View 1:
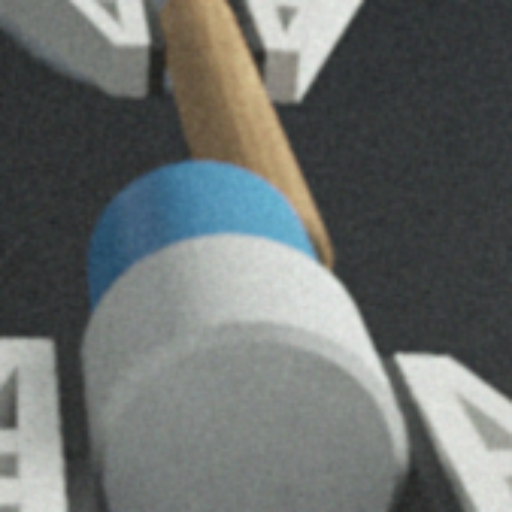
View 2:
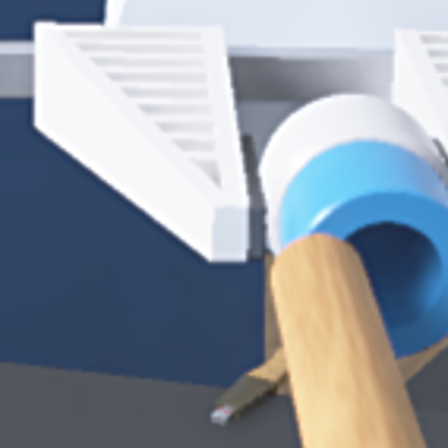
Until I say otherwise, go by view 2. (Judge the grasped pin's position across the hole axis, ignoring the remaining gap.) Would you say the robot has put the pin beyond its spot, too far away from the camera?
No
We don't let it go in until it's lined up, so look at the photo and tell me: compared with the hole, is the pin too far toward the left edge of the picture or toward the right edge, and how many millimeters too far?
Toward the left edge, 7.4 mm
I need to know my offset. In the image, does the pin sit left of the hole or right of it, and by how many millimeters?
Left of it, 7.4 mm
